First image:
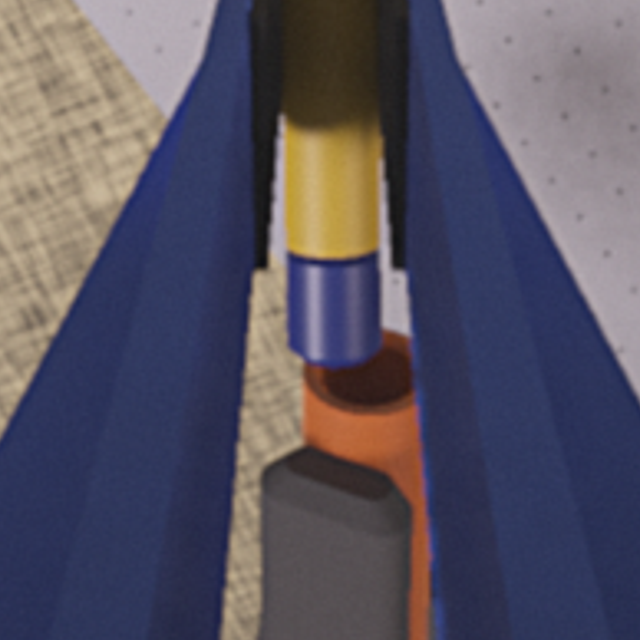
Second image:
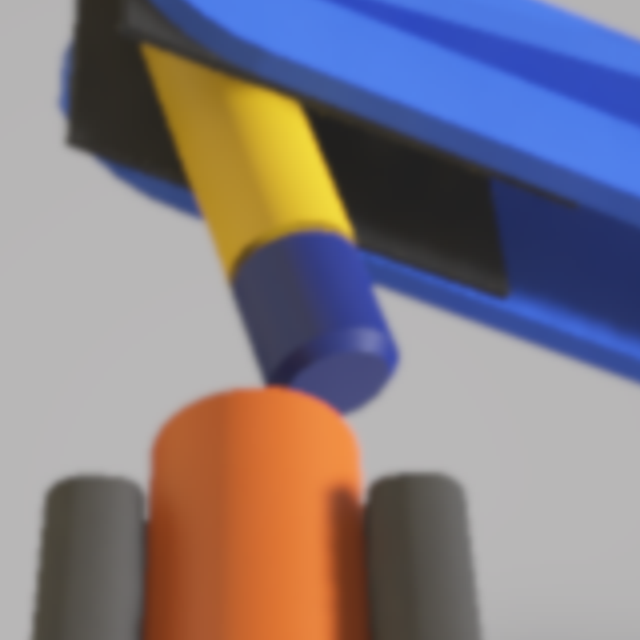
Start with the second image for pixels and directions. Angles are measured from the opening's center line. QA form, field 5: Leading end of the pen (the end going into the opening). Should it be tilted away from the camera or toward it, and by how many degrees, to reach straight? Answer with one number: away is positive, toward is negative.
-9°
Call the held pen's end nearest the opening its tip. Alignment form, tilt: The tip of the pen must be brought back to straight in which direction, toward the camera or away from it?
The tip must be brought back 9° toward the camera.
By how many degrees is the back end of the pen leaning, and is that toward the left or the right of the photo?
15°, toward the left.
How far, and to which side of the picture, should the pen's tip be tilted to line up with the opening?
15° to the left
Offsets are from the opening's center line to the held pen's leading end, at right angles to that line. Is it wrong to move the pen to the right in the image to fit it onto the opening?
Yes
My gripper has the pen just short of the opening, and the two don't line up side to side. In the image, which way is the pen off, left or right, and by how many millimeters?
Right, 5.5 mm
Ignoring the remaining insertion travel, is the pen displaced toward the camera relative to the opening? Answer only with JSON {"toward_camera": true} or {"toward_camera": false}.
{"toward_camera": true}
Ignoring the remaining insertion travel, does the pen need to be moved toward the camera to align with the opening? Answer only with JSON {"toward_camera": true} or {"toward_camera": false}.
{"toward_camera": false}
